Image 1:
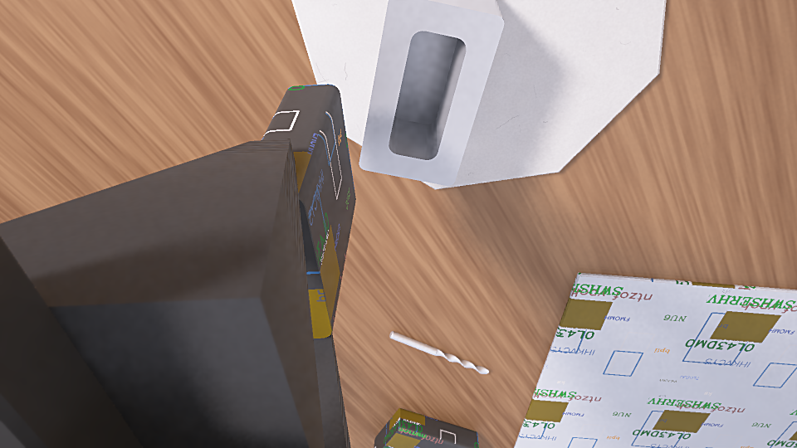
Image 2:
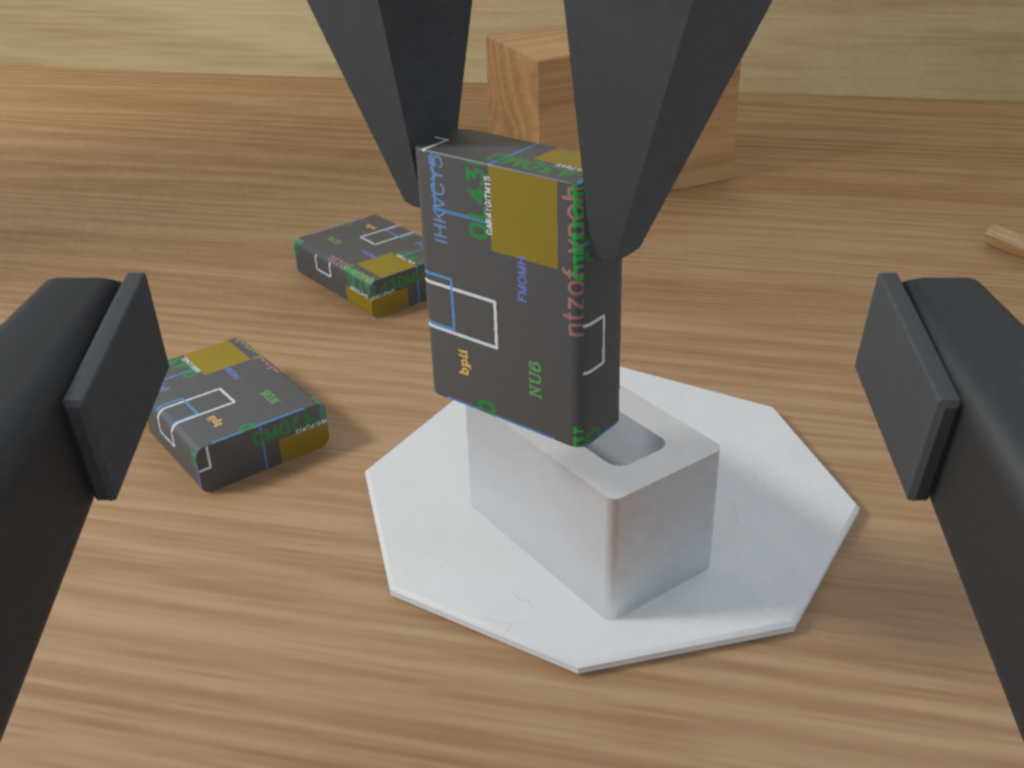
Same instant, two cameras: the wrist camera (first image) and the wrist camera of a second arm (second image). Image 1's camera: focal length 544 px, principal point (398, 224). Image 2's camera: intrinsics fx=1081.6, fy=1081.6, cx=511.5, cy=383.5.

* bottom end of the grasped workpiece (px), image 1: (323, 150)
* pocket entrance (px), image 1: (425, 100)
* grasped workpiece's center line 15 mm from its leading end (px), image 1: (312, 184)
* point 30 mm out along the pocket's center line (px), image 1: (424, 161)
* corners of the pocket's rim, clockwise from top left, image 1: (413, 28), (469, 40), (435, 162), (386, 152)
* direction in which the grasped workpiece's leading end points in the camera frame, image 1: [0.04, -0.60, 0.80]
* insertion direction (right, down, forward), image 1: [0.04, -0.61, 0.79]
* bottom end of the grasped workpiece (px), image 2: (523, 404)
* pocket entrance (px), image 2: (586, 418)
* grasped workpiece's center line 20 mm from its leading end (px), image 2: (520, 299)
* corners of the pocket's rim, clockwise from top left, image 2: (507, 393), (559, 373), (672, 444), (617, 469)
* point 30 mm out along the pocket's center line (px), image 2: (588, 279)
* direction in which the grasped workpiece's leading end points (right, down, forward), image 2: [0.03, 0.87, 0.49]
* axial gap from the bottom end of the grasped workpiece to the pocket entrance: 16.6 mm
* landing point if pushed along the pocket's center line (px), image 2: (525, 483)
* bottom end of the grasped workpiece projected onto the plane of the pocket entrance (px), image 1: (332, 118)

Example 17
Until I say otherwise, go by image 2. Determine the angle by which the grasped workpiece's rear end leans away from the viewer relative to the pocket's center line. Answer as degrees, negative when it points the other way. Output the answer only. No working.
+1

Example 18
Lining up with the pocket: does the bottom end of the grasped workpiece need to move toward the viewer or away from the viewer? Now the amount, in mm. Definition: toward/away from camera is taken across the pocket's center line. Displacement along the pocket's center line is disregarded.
22.0 mm away

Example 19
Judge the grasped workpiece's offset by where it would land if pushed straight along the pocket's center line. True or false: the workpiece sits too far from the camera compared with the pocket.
False

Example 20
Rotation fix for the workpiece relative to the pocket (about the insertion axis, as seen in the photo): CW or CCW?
CW

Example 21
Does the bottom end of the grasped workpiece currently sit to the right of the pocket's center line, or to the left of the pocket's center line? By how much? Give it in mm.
11.5 mm left
